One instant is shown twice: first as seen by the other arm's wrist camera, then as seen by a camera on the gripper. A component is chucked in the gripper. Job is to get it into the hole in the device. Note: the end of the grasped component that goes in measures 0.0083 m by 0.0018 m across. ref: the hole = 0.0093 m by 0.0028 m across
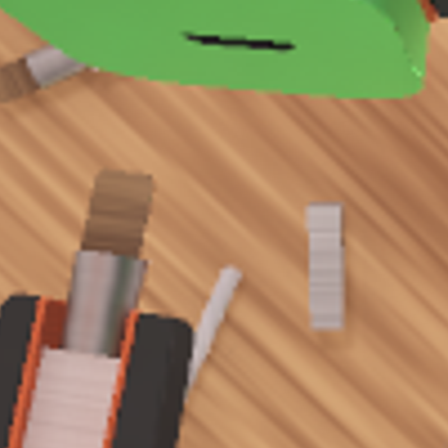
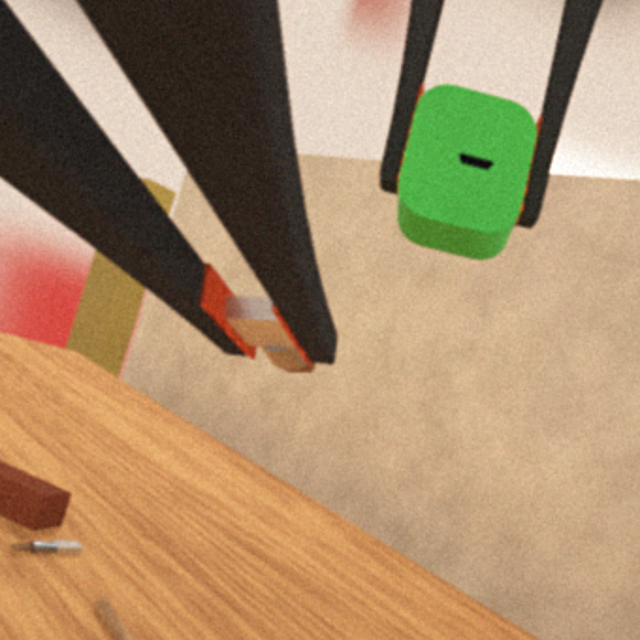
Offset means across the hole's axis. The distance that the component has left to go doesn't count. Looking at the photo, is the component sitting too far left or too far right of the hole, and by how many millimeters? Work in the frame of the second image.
Too far left, 42.9 mm

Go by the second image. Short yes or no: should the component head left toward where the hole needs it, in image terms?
No

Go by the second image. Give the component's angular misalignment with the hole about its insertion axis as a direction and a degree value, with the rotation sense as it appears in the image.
anticlockwise 10 deg

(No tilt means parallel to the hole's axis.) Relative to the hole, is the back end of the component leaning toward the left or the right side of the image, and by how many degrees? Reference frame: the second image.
Toward the left side, 4 degrees

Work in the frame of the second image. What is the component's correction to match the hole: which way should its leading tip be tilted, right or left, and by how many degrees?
Left, 4 degrees

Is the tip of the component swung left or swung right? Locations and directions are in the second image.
It's swung right.

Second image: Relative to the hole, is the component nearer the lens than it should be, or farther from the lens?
Nearer

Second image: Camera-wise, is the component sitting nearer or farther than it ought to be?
nearer
